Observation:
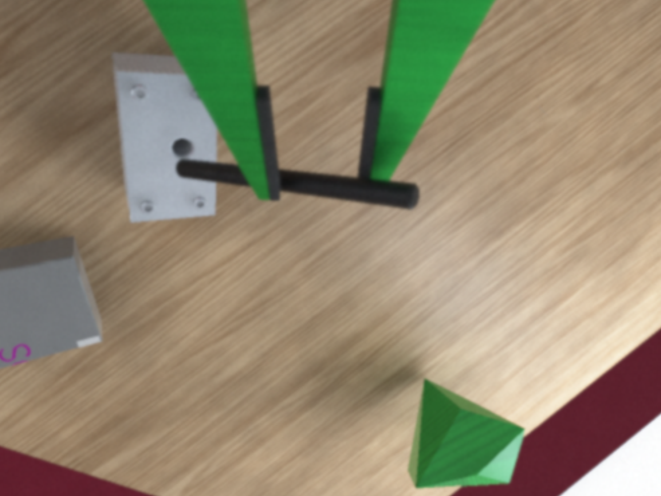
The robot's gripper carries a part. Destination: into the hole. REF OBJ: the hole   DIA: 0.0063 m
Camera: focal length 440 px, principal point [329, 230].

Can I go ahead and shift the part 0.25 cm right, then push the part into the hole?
No. Tilt the part's tail end 35° left and 3° away from the camera, pivoting on its tip. Then make that move, and slide it straight in.
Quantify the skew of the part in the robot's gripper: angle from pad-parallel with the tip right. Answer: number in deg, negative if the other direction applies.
-56
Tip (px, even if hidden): [182, 168]
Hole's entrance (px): [182, 148]
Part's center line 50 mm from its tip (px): [325, 185]
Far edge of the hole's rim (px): [186, 156]
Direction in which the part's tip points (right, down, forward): [-0.85, -0.16, 0.51]
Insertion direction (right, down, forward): [-0.43, -0.51, 0.75]
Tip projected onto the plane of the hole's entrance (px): [174, 150]
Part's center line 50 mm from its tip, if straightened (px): [224, 265]
